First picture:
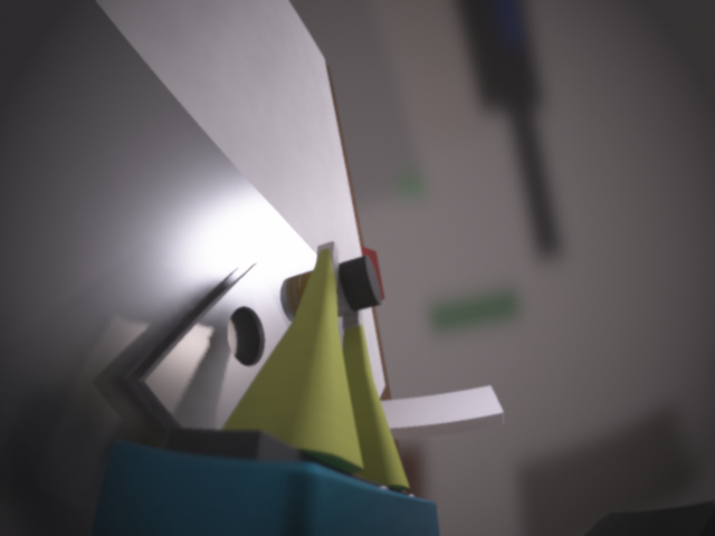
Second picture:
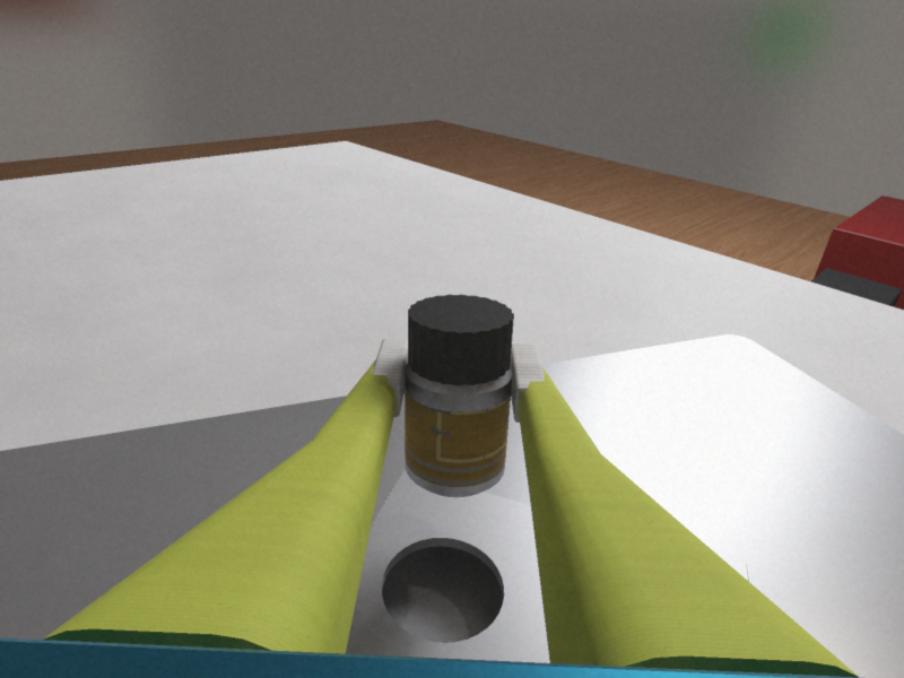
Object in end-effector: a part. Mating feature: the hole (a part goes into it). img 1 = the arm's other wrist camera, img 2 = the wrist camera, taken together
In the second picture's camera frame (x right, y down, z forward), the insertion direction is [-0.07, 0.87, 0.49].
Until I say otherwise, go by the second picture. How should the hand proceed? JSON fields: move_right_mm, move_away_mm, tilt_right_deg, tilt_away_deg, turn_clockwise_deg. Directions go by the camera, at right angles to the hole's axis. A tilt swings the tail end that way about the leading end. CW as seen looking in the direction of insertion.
{"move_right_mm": -0.3, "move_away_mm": -18.8, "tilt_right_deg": 2, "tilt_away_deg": -5, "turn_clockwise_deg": 0}
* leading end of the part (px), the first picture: (290, 302)
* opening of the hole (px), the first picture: (247, 336)
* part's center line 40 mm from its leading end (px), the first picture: (369, 280)
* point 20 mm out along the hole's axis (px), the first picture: (283, 332)
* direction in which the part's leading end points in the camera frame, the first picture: [-0.94, 0.28, 0.19]
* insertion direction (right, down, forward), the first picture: [-0.95, 0.19, 0.24]
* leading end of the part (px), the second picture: (454, 470)
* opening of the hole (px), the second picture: (443, 585)
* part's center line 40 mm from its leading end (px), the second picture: (460, 320)
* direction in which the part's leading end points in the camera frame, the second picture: [-0.03, 0.92, 0.40]
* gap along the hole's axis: 18 mm
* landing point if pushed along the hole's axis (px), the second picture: (449, 524)
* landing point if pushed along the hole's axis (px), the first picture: (259, 307)
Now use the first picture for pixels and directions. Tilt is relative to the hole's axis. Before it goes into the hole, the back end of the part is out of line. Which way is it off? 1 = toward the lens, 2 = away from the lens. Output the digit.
2
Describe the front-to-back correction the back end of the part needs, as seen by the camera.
Leaning toward the camera
